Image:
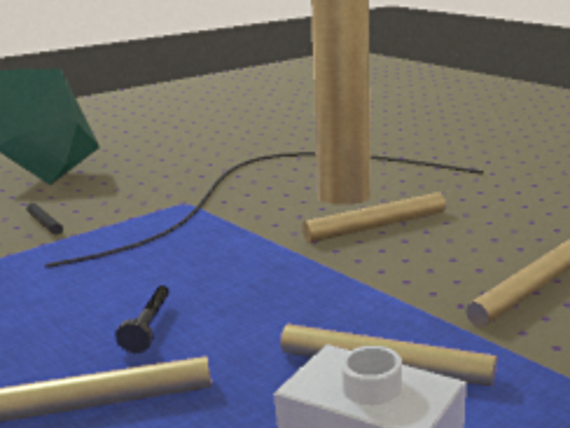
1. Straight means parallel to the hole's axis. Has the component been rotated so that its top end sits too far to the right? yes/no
yes
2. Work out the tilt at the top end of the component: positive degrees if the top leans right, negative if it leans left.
+2°
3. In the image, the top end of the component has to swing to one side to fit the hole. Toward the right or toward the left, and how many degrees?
Toward the left, 2°
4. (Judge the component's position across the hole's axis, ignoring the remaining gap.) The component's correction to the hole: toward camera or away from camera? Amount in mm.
Away from camera, 4.1 mm.
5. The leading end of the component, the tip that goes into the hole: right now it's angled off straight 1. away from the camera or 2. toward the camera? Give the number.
2
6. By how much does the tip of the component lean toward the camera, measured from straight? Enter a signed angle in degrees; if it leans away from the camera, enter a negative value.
6°
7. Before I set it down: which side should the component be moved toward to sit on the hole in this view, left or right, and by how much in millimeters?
Right, 5.1 millimeters
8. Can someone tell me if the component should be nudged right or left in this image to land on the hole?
It should be nudged right.
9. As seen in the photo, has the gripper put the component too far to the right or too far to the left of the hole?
It has put it too far to the left.
